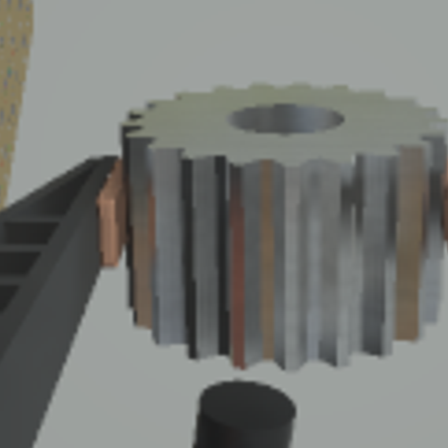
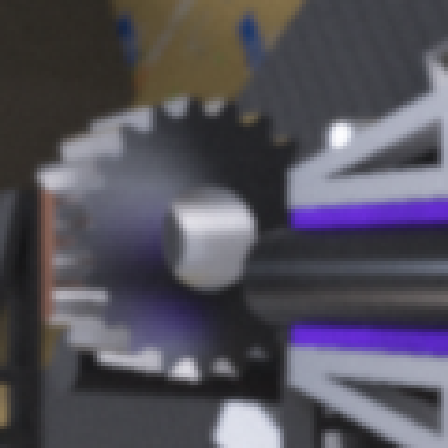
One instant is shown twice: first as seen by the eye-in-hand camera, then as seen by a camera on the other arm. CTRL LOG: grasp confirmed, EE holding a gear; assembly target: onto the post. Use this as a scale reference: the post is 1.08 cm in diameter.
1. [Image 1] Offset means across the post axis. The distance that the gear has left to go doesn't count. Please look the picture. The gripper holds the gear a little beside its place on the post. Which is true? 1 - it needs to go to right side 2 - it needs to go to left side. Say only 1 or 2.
2
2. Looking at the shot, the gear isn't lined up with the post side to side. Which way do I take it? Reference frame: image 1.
Left
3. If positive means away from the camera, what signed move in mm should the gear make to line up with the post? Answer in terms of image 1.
-4.9 mm
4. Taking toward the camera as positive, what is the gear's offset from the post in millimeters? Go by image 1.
-4.9 mm
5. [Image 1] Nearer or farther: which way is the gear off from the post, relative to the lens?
Farther
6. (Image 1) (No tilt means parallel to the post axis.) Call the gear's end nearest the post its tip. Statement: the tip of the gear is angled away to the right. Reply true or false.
true
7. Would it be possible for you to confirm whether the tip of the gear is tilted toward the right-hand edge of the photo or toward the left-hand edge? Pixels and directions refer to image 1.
It is tilted toward the right-hand edge.
